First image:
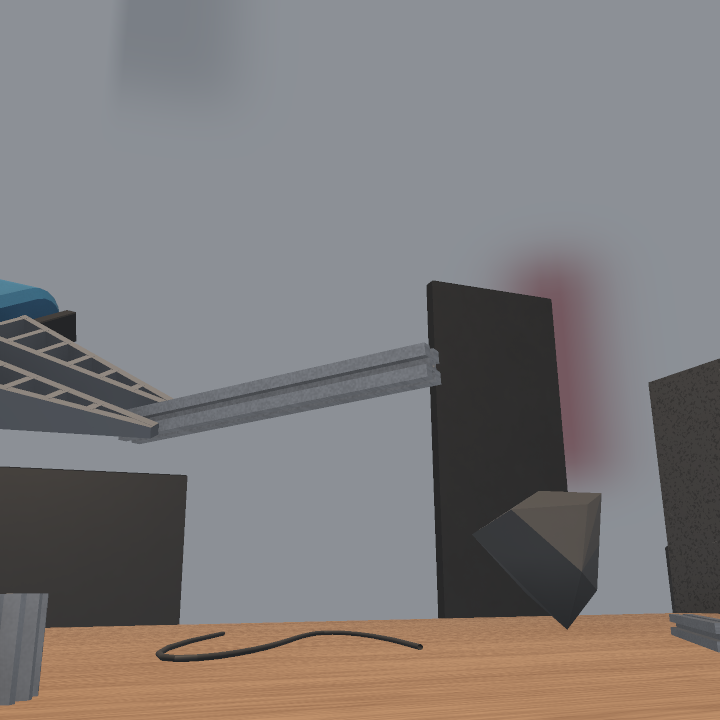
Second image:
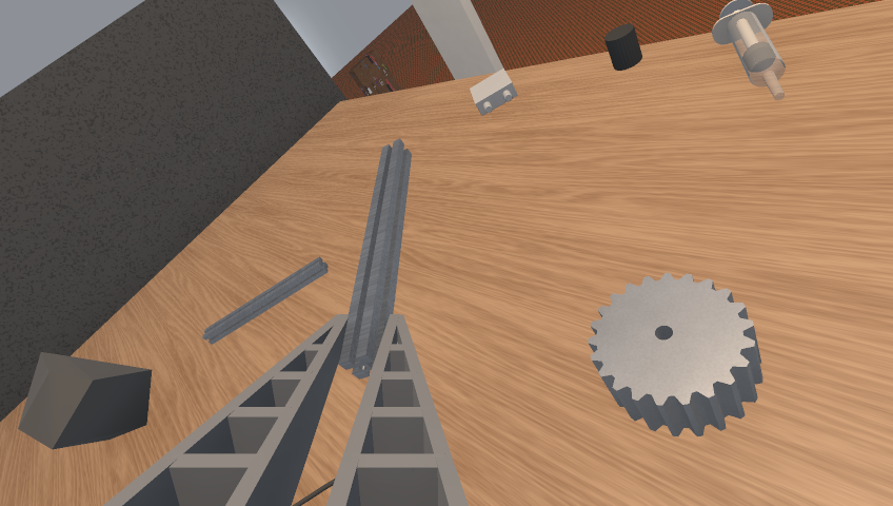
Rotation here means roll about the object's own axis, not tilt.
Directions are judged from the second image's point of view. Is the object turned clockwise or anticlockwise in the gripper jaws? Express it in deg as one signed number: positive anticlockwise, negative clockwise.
29.7
